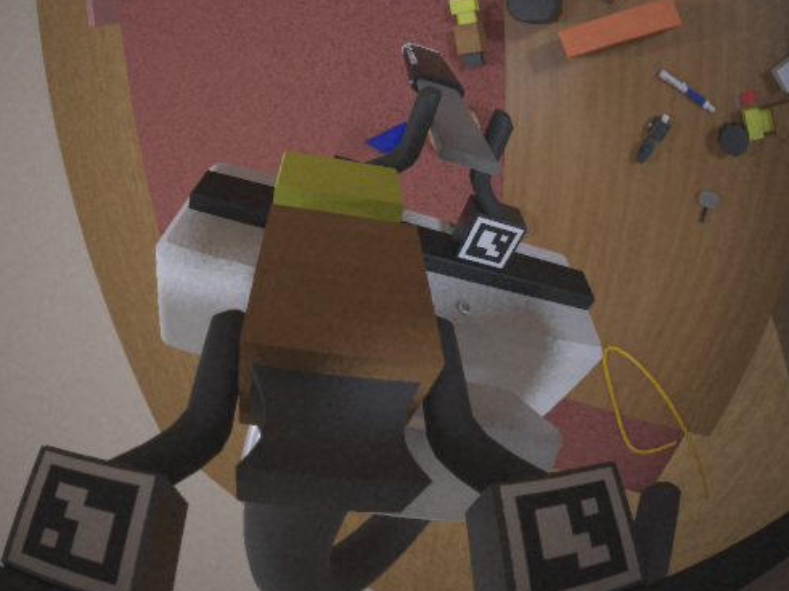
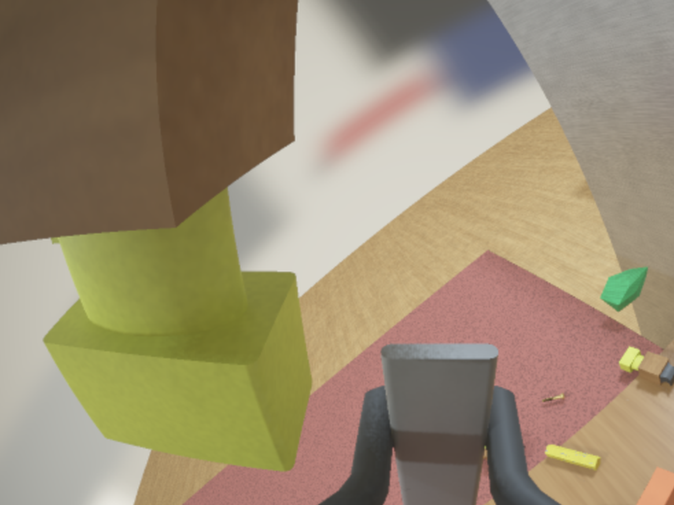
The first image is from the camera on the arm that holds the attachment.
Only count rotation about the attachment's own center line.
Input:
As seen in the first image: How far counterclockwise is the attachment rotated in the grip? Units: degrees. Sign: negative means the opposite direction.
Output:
-9
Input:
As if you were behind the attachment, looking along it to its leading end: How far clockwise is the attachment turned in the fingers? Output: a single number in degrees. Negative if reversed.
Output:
9
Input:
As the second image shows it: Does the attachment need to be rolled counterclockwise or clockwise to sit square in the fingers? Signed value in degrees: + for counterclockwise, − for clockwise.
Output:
9
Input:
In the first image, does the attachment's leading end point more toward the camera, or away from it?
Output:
away
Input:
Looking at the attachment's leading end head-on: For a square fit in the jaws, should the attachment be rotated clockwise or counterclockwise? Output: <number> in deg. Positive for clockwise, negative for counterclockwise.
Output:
9
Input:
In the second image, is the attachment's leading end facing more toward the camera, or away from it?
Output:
away
